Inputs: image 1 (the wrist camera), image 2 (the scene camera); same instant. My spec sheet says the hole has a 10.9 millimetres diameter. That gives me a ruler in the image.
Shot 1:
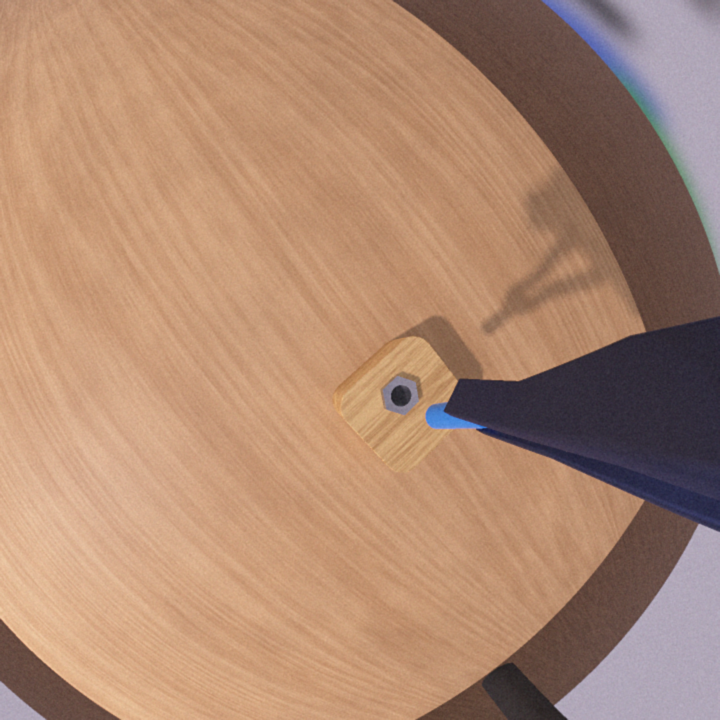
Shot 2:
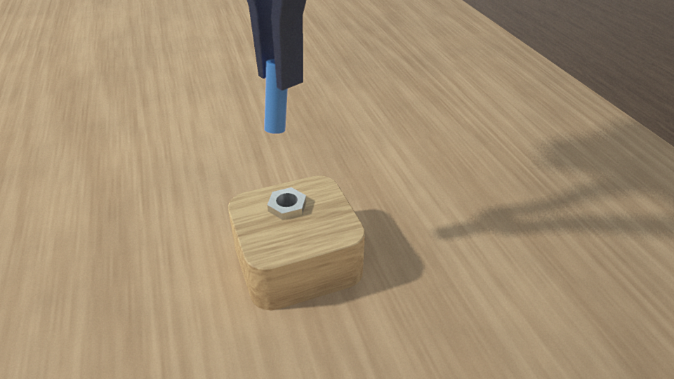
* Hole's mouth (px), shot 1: (401, 395)
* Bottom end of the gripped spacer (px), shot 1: (436, 416)
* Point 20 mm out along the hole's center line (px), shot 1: (416, 400)
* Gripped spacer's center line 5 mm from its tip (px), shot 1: (443, 415)
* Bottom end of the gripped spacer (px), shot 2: (274, 129)
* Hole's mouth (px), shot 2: (286, 200)
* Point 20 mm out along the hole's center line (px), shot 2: (284, 168)
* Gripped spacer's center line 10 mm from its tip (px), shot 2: (275, 108)
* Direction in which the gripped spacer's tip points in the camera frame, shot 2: [-0.10, 0.86, 0.50]
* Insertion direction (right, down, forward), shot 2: [0.00, 0.77, 0.64]
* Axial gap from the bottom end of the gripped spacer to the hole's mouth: 43.9 mm
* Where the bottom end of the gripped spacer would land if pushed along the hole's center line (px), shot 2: (281, 203)
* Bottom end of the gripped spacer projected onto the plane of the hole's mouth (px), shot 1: (398, 402)
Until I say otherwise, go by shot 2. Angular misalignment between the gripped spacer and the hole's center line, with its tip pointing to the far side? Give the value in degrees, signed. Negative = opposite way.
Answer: -9
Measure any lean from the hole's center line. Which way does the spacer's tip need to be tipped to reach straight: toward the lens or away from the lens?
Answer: Away from the lens, by 9°.
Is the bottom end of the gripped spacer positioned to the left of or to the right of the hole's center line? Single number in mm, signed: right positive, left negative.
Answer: -2.8
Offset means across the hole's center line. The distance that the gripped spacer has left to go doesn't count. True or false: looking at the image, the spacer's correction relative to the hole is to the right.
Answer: True
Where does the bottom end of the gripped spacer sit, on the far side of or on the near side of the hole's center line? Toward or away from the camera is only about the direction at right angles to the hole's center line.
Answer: Near side
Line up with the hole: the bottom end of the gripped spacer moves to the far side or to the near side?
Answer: Far side
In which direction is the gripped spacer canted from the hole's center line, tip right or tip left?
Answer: Left
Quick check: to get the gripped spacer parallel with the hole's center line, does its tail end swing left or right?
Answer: Left
